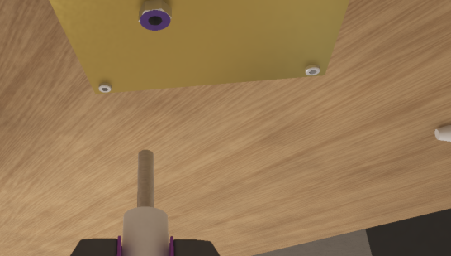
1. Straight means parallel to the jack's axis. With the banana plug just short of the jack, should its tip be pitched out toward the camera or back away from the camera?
Out toward the camera
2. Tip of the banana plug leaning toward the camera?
No
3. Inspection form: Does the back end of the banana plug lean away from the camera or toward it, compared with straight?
The back end leans 11° toward the camera.
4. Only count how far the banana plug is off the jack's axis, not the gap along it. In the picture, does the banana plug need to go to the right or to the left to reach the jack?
It needs to go to the right.
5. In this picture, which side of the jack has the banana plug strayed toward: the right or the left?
It has strayed toward the left.
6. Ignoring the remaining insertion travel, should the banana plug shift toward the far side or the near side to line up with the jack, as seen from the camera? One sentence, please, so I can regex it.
It should shift toward the far side.
